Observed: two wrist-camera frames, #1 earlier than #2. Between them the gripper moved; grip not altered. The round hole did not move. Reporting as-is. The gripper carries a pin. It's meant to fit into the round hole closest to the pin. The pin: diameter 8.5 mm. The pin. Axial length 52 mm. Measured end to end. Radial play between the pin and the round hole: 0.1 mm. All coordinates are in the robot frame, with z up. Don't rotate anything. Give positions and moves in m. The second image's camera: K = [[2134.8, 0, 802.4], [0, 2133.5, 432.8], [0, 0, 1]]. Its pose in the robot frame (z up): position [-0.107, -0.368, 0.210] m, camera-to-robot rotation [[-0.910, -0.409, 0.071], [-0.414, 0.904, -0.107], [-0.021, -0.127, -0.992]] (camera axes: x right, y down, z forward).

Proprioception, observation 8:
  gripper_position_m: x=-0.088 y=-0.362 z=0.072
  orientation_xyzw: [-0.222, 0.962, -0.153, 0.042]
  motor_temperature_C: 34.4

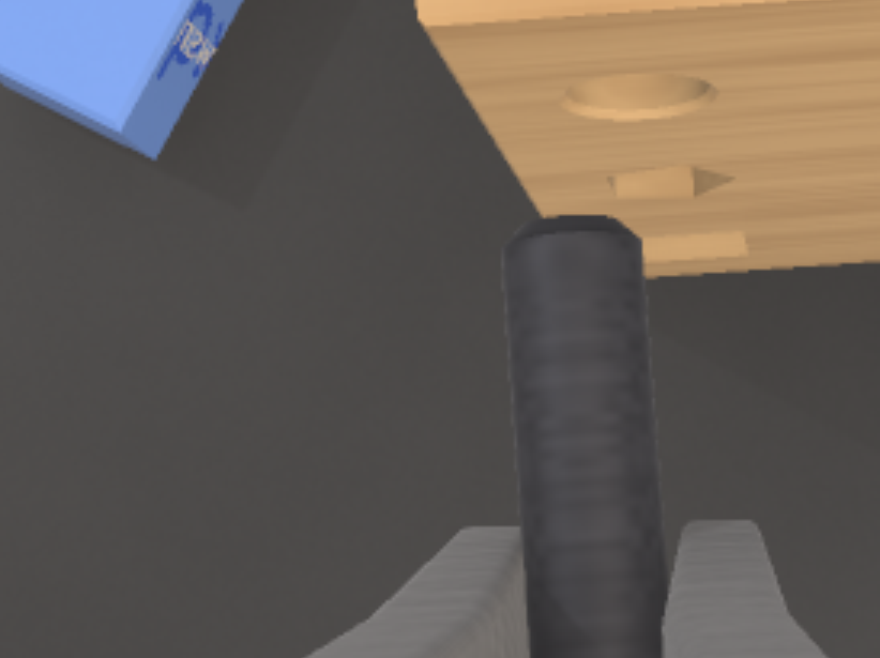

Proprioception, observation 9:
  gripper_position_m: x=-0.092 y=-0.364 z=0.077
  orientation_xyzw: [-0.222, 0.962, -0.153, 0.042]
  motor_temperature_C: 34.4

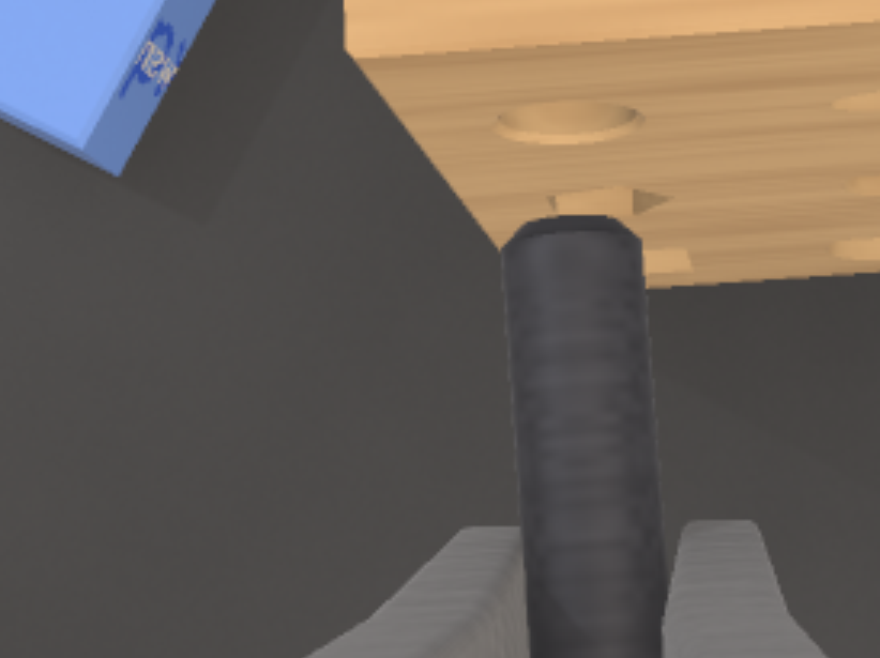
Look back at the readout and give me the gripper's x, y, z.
x=-0.092 y=-0.364 z=0.077

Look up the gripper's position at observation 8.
x=-0.088 y=-0.362 z=0.072
